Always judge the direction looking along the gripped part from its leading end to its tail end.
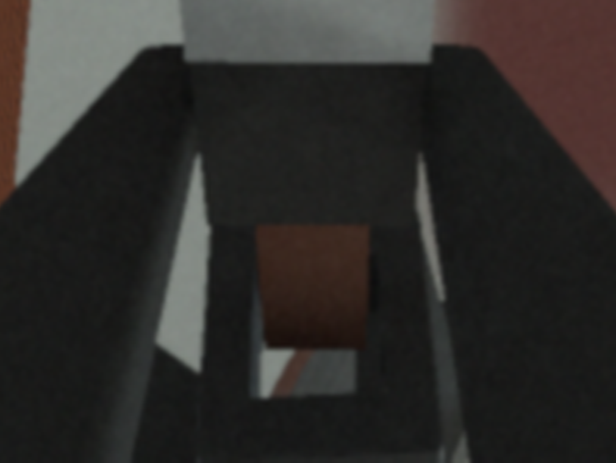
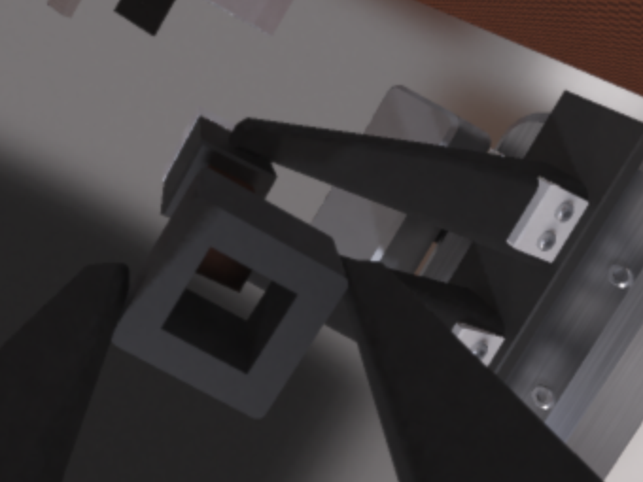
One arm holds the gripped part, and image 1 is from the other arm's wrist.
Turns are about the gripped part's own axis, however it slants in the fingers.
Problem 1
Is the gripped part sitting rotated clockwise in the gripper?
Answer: no
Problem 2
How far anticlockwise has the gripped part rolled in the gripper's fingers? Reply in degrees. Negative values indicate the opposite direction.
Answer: 31
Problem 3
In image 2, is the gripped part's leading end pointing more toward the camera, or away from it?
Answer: away
